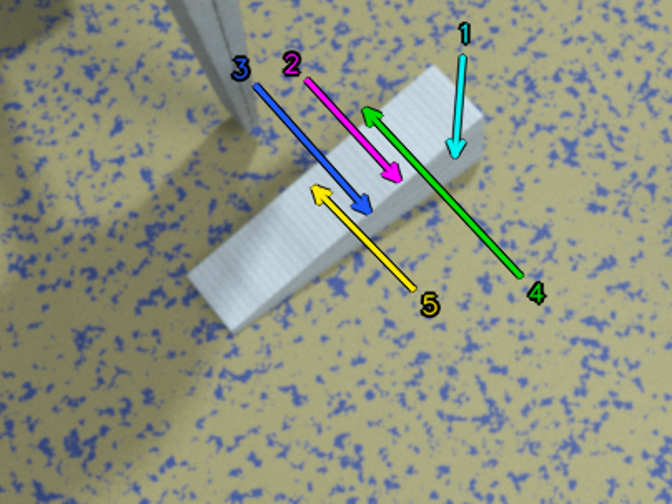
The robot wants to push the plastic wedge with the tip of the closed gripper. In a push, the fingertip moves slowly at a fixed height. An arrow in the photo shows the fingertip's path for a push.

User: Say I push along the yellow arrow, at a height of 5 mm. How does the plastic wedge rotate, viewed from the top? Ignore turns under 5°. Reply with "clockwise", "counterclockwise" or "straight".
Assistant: clockwise
